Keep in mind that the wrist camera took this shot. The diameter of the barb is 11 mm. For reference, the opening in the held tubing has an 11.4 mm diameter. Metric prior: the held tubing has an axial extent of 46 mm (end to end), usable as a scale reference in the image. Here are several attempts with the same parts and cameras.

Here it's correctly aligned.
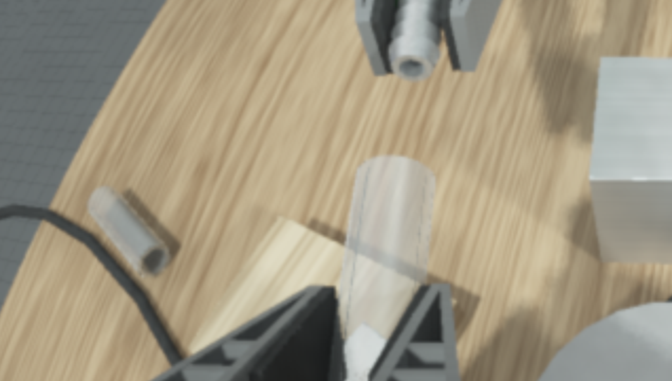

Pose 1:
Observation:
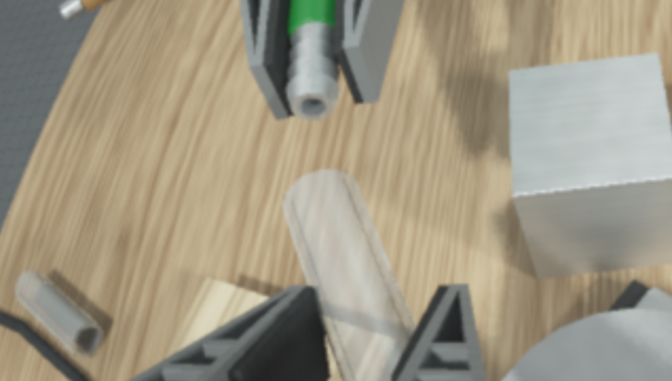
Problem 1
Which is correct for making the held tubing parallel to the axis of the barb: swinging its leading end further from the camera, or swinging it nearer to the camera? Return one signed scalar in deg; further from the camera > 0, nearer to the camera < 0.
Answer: -6.7
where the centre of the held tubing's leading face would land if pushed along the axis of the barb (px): x=321, y=123
